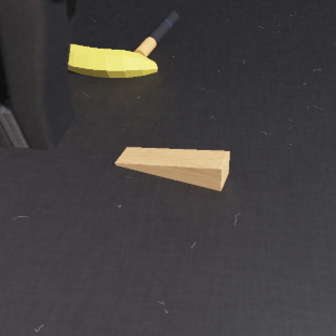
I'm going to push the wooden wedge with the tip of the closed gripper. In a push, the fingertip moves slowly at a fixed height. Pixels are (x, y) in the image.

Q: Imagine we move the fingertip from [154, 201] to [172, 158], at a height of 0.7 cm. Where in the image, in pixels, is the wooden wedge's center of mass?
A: [184, 165]

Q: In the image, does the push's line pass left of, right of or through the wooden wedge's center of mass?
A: Left of it

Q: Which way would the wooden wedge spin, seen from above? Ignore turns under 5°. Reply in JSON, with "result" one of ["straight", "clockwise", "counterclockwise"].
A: {"result": "clockwise"}
